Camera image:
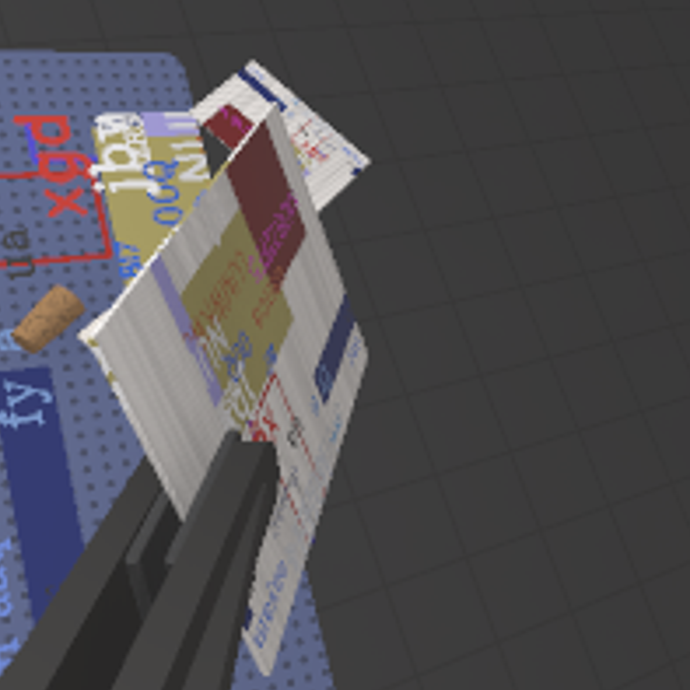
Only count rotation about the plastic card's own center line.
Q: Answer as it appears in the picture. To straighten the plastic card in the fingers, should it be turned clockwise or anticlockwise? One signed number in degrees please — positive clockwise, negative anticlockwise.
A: 12

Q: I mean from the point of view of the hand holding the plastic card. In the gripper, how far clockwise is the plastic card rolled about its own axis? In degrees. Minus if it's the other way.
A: -12

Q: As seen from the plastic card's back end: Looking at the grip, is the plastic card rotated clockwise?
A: no
